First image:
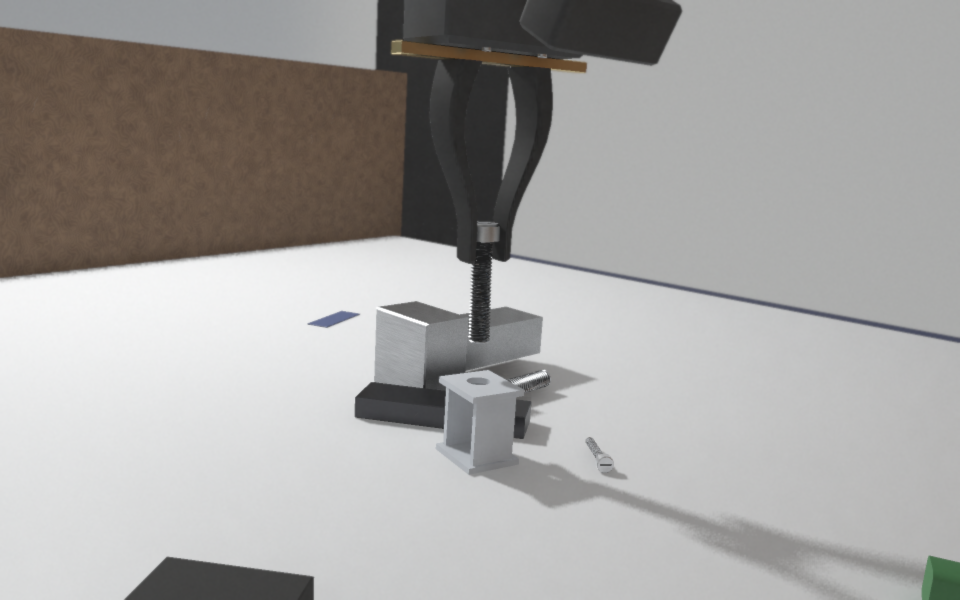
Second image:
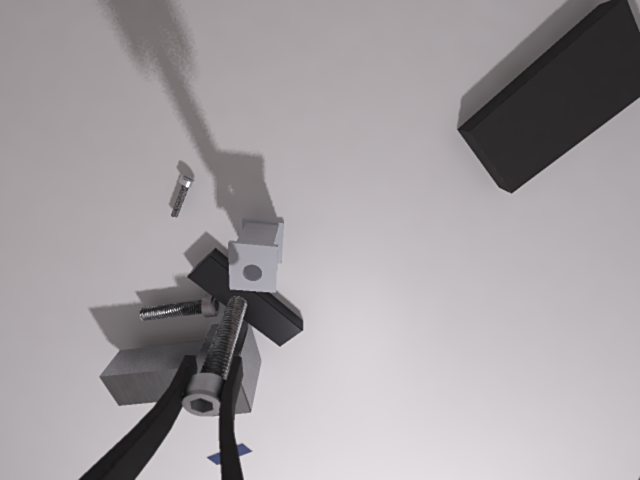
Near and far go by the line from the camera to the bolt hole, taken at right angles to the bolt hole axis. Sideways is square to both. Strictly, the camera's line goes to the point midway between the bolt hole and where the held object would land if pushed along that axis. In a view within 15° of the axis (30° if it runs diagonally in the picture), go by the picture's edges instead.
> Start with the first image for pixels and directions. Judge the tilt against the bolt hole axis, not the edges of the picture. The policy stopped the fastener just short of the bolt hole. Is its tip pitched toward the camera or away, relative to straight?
Its tip is pitched toward the camera.

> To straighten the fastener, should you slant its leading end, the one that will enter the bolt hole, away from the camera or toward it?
away

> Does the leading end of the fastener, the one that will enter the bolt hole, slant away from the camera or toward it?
toward

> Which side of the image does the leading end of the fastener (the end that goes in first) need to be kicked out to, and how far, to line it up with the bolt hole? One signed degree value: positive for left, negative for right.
2°

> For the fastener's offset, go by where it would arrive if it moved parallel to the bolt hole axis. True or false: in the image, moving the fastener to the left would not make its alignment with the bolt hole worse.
False

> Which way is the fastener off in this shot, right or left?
It's off to the left.

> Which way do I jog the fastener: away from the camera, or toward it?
toward

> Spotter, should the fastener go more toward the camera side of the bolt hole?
Yes
